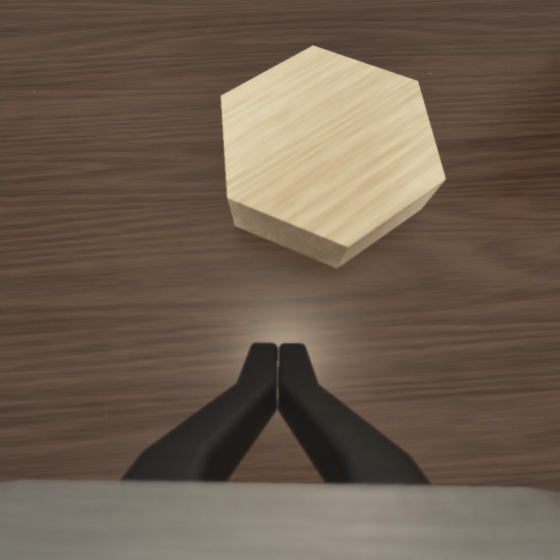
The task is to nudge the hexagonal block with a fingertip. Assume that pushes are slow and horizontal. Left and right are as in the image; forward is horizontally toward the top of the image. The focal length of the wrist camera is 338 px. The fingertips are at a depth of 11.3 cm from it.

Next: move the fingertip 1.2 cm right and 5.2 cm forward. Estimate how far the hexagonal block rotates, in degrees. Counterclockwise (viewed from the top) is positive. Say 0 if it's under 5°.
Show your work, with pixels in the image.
The push goes from [278, 358] to [308, 217].
In the image, it goes mostly up.
The center of mass is at [324, 154]. Projected to the push's height, it's at [322, 163].
The push's line passes through the center of mass.
Pushing up, through the center of mass, slides it with almost no turn.
Answer: 0
